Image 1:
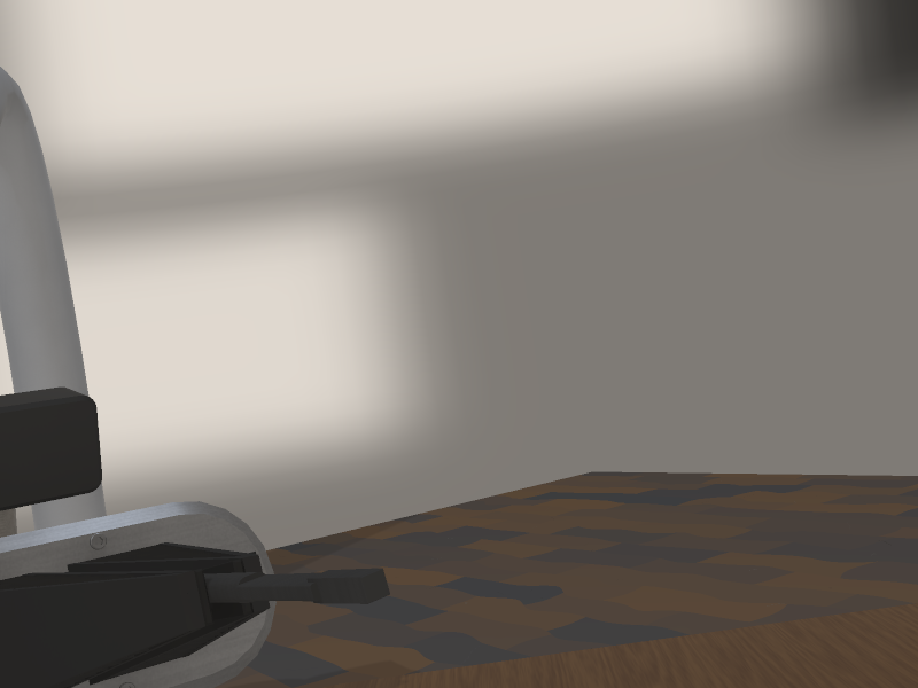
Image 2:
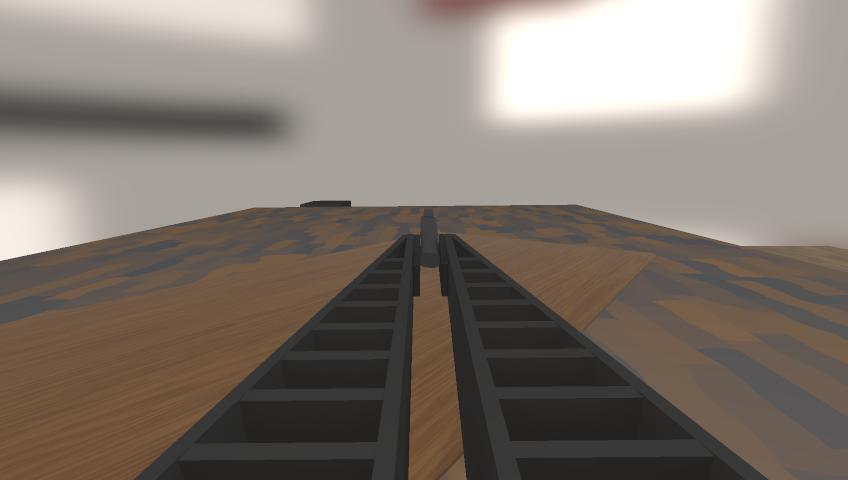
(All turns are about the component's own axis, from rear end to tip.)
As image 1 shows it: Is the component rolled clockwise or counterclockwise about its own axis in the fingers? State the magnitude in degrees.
6° counterclockwise
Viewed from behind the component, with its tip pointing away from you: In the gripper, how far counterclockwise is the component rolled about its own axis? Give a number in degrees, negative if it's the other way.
-6
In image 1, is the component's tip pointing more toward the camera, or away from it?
Toward
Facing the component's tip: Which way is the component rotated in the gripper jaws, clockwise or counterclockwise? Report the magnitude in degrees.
6° counterclockwise
